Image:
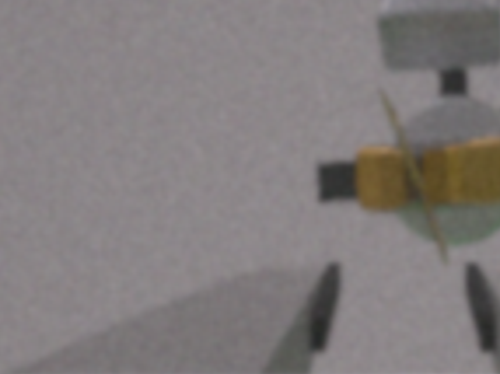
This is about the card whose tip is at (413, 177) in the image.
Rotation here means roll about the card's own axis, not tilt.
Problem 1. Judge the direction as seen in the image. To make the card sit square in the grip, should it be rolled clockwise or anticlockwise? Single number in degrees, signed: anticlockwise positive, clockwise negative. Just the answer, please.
-17
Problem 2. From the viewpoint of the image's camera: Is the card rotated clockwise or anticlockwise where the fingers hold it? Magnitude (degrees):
17° anticlockwise
